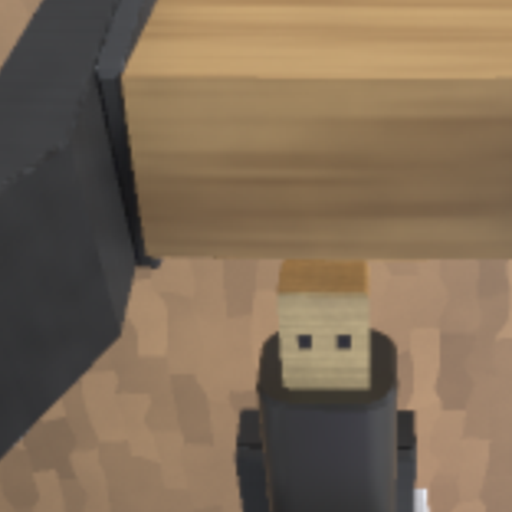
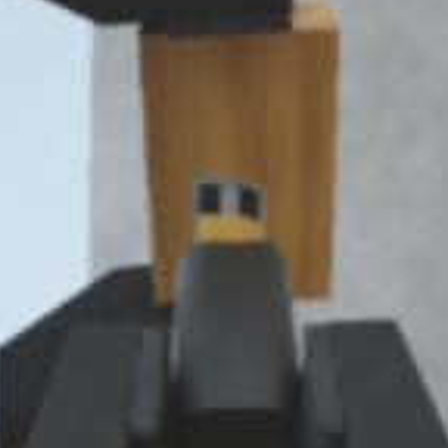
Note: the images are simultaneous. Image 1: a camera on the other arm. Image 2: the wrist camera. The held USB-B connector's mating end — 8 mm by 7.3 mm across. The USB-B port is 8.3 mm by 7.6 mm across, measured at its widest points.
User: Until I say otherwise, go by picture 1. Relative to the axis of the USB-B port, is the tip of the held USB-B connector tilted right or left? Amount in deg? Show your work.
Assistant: Tip at (324, 268)
30 mm back along its center line: (332, 481)
If it were straight, that would be at (332, 481)
The difference has a component of 0.0 px right
At about 9.29 px/mm, that's 0.0 / 9.29 = 0.0 mm
Its rear end leans asin(0.0 / 30) = 0° that way
Final answer: 0 deg

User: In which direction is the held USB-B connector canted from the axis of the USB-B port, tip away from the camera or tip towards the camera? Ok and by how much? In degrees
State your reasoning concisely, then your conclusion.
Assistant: Tip at (324, 268)
30 mm back along its center line: (332, 481)
If it were straight, that would be at (332, 481)
The difference has a component of 0.0 px towards the camera
At about 6.94 px/mm, that's 0.0 / 6.94 = 0.0 mm
Its rear end leans asin(0.0 / 30) = 0° that way
Final answer: 0 deg
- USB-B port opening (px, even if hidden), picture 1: (321, 187)
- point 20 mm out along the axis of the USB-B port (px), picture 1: (327, 357)
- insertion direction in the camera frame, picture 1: [0.00, -0.90, -0.43]
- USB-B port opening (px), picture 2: (229, 213)
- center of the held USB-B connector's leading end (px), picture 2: (230, 244)
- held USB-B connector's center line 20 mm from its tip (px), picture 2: (233, 333)
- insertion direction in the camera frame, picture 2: [0.02, -0.59, 0.81]
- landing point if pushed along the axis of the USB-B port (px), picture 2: (229, 213)
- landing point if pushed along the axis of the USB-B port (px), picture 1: (321, 187)

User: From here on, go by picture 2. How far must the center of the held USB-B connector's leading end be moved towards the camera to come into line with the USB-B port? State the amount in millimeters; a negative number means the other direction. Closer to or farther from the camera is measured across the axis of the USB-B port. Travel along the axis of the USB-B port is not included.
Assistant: 0.0
